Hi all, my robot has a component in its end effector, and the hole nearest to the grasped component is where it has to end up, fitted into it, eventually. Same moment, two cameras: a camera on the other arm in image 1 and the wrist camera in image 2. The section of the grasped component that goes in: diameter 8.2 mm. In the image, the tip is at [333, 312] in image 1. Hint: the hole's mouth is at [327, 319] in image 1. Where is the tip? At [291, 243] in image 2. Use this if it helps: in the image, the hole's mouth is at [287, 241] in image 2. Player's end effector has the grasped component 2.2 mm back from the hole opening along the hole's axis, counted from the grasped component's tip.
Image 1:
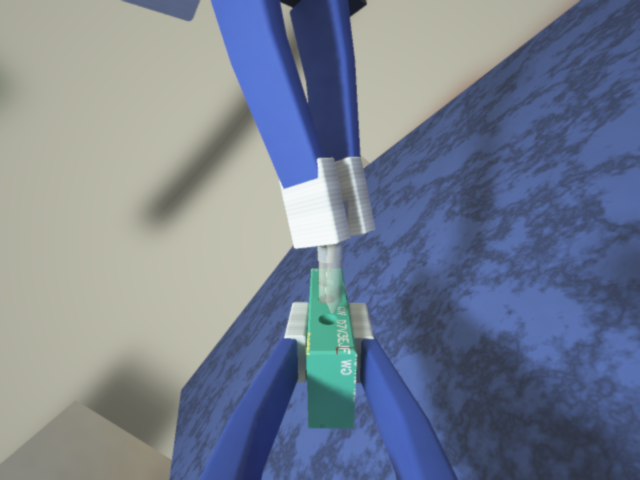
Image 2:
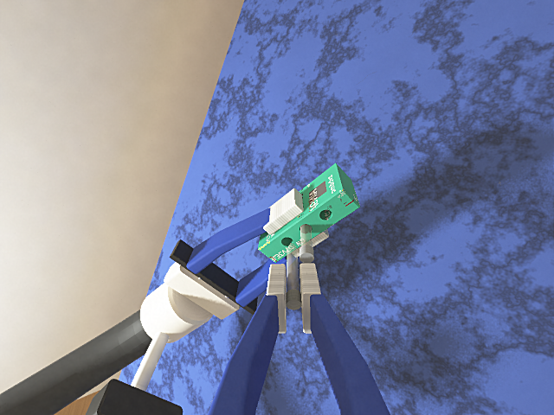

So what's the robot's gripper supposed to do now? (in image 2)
Swing the component's rear end 2.5 degrees left, pivoting on its tip. Move the component 3.8 mm left. Then push it straight in.

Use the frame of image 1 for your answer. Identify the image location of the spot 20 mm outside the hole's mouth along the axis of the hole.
[328, 283]

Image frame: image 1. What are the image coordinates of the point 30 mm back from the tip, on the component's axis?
[335, 256]

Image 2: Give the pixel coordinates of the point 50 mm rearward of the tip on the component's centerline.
[293, 295]

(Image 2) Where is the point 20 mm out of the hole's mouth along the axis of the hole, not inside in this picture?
[286, 259]

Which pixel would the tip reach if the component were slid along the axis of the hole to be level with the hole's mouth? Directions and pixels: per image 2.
[291, 241]

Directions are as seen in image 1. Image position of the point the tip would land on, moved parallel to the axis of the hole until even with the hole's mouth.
[333, 316]

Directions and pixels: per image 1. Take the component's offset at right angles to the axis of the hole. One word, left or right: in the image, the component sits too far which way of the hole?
right

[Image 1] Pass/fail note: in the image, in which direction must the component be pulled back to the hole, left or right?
Left
